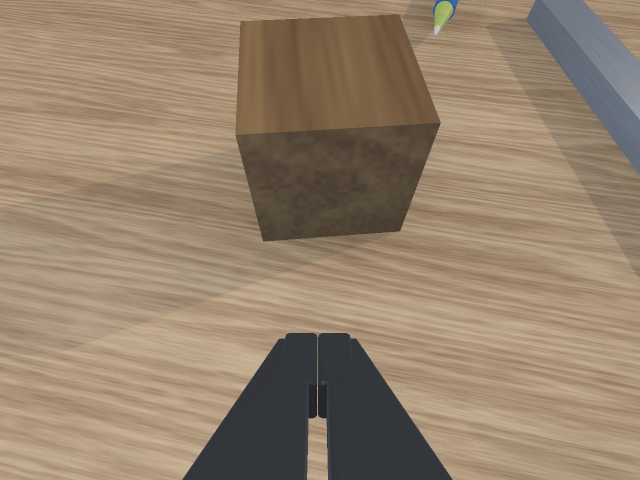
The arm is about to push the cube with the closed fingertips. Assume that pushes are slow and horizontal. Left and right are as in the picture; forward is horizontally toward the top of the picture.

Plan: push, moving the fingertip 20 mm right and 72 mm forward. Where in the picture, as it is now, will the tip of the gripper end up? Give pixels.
(375, 139)

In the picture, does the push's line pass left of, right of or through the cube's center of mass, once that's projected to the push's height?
Right of it

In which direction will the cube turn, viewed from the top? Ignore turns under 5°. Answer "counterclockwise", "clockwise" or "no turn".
counterclockwise
